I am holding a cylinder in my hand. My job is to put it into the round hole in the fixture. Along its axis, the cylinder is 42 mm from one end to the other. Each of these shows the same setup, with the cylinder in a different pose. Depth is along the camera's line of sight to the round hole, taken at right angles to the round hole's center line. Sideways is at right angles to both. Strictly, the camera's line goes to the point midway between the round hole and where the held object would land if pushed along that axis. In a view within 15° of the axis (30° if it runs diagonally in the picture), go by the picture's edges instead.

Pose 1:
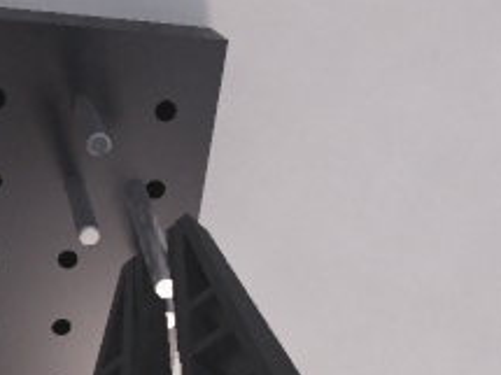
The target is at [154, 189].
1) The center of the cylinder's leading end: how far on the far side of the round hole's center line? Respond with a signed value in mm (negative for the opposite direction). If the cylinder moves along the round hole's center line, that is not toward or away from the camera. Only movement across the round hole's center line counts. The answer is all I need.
-9.2
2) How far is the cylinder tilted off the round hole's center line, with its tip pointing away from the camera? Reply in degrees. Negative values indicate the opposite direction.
-1
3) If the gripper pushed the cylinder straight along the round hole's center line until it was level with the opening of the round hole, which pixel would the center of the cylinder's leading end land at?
[124, 164]
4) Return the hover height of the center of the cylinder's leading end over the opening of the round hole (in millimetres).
14.1

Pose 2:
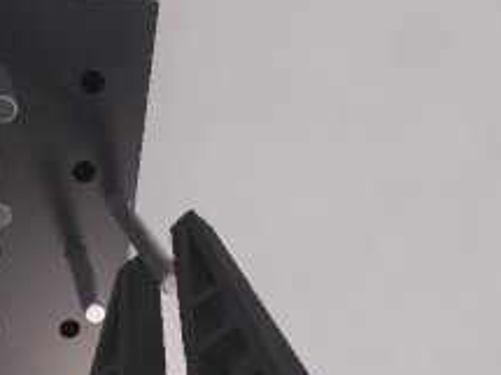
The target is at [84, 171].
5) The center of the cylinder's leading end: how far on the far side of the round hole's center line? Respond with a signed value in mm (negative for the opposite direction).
8.5
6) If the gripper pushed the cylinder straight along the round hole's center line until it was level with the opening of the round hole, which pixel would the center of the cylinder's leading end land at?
[114, 198]
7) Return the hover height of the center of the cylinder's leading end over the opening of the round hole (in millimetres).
1.4
